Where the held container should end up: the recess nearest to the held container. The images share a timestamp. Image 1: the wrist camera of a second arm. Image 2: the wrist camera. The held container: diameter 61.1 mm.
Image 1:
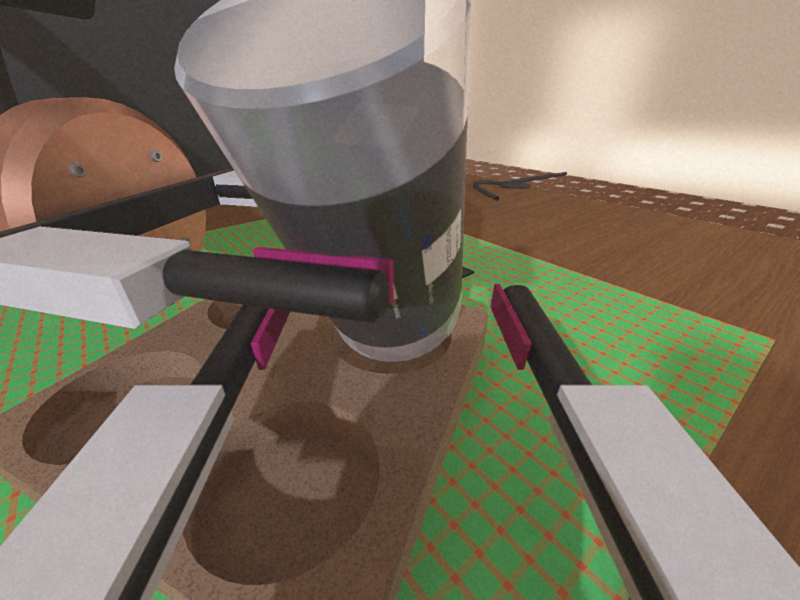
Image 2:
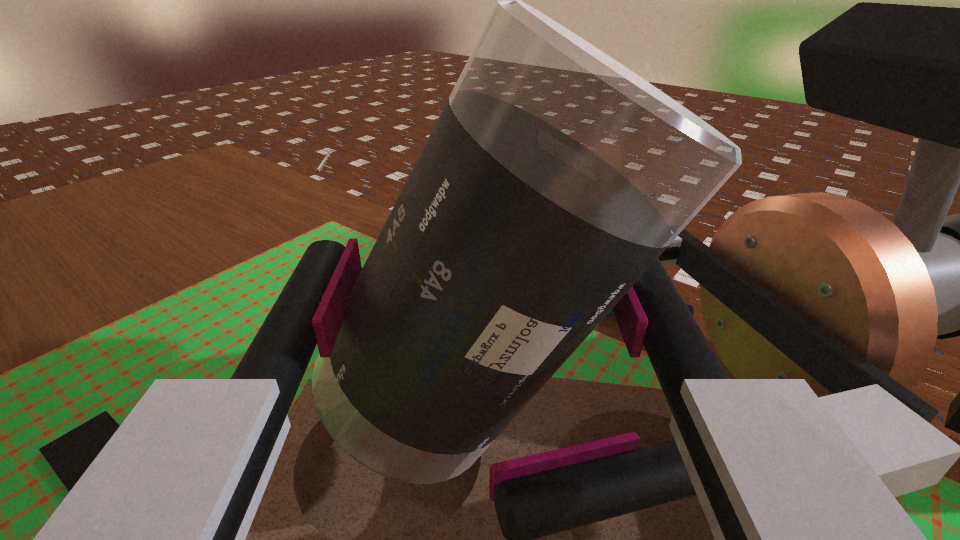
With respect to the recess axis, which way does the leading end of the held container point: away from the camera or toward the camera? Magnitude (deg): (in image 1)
away, 28.1°
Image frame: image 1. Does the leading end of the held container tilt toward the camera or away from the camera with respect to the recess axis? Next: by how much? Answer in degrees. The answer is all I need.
away, 28.1°
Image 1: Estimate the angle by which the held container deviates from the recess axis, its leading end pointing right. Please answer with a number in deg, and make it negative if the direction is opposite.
8.0
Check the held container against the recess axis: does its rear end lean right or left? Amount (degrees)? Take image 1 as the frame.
left, 8.0°
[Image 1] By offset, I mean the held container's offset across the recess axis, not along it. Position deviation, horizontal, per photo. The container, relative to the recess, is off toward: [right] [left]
Right
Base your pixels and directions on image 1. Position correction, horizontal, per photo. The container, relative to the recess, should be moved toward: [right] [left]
Left
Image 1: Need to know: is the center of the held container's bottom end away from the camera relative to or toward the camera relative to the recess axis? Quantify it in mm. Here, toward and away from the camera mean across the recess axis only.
toward, 7.3 mm
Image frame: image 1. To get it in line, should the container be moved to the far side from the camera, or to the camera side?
To the far side from the camera, 7.3 mm.
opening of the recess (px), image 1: (391, 333)
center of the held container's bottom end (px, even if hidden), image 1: (396, 303)
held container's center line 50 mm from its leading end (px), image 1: (376, 232)
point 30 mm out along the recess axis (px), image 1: (390, 282)
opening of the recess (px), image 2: (389, 453)
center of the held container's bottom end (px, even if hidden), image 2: (403, 397)
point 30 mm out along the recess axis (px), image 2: (379, 393)
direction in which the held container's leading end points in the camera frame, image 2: [-0.49, 0.73, 0.48]
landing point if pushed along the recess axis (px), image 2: (409, 441)
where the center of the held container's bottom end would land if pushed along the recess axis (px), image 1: (396, 341)
